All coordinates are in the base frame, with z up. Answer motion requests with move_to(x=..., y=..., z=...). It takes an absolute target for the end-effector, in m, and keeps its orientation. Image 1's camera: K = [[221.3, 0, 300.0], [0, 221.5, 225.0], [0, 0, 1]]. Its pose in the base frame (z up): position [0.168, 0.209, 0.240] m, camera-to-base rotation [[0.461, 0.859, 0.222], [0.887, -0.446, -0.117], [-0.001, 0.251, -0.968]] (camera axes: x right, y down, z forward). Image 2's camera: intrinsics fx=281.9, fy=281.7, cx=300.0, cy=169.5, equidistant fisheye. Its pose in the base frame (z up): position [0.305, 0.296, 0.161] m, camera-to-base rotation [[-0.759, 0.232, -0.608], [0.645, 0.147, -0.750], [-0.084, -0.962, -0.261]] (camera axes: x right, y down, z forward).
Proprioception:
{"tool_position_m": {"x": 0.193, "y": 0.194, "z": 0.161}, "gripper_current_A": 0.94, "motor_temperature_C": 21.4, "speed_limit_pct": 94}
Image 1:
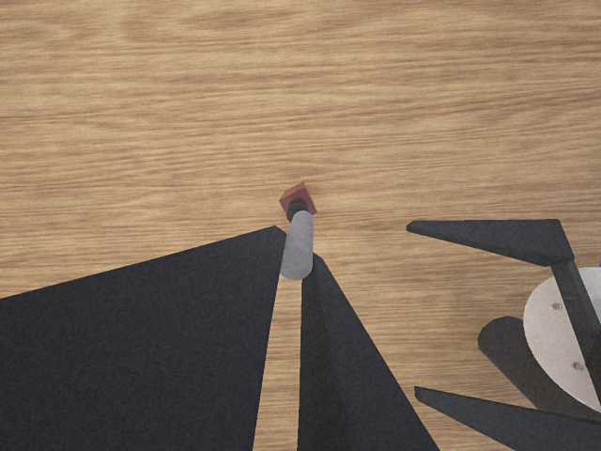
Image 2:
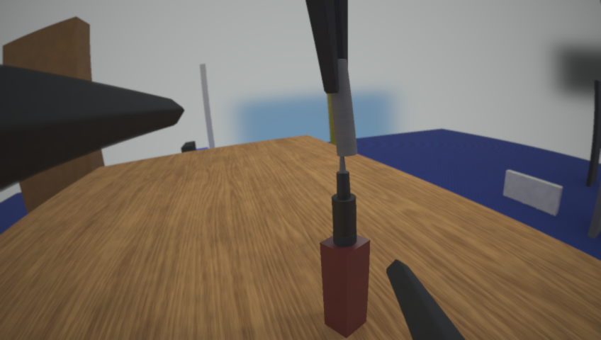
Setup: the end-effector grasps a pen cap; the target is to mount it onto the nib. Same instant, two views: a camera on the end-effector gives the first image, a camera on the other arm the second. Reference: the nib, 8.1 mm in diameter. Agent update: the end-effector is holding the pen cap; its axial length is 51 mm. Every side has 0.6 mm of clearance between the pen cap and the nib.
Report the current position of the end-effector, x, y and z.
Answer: {"x": 0.193, "y": 0.194, "z": 0.161}
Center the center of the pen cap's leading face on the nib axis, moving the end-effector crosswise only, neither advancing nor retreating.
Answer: move_to(x=0.193, y=0.190, z=0.161)
